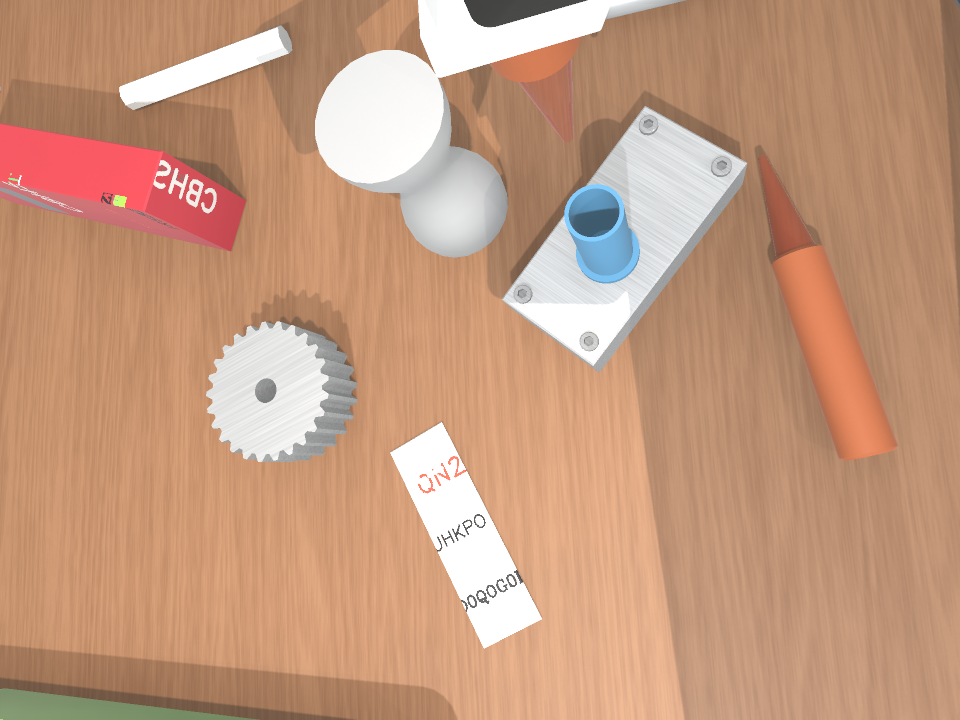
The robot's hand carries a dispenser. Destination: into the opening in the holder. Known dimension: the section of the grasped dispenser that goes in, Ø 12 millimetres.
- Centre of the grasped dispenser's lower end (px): (567, 136)
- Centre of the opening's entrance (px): (593, 212)
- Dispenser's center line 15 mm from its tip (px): (555, 100)
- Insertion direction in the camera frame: [0.29, 0.13, 0.95]
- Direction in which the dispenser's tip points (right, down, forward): [0.29, 0.13, 0.95]
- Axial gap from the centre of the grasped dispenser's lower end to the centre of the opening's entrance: 44.6 mm
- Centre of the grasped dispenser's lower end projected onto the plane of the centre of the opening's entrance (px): (593, 212)
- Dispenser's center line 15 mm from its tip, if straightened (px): (554, 100)
